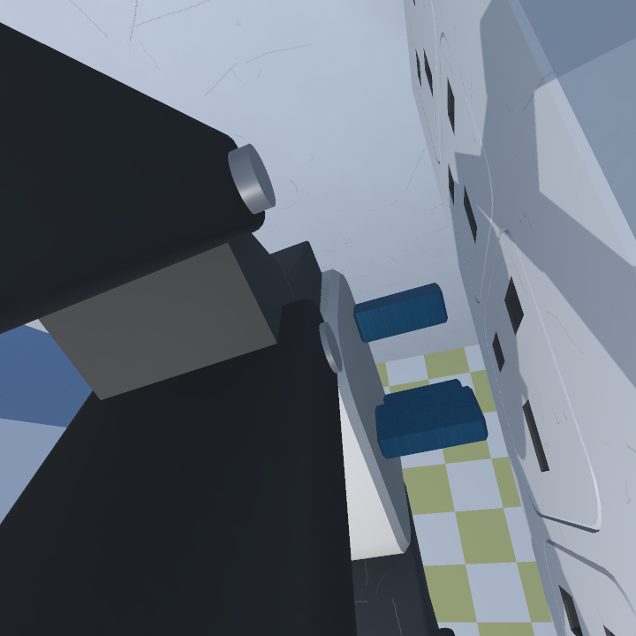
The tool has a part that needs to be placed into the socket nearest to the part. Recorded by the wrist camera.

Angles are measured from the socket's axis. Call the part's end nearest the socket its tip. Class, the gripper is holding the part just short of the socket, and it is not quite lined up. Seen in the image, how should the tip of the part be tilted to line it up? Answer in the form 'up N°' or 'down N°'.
down 4°

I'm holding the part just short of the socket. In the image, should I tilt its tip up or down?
Down

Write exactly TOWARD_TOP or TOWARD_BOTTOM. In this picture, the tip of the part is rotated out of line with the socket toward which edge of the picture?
TOWARD_TOP

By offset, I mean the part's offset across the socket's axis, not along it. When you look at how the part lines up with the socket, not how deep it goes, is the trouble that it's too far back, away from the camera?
Yes

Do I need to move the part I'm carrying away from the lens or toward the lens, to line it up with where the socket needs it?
I need to move it toward the lens.

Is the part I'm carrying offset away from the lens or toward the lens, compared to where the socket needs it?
It's offset away from the lens.

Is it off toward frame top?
Yes

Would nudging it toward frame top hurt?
Yes
